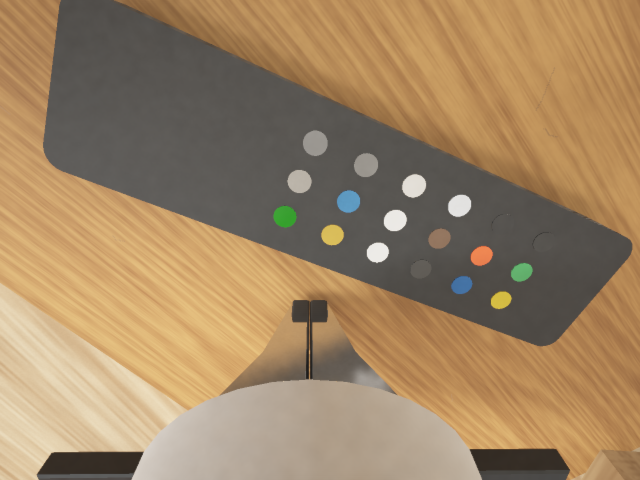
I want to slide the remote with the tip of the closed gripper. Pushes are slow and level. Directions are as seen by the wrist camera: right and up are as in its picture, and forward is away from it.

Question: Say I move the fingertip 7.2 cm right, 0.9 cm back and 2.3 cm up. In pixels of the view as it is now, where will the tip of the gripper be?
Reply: [503, 262]

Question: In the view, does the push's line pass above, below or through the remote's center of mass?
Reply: Below it

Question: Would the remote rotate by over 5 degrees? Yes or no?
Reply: Yes
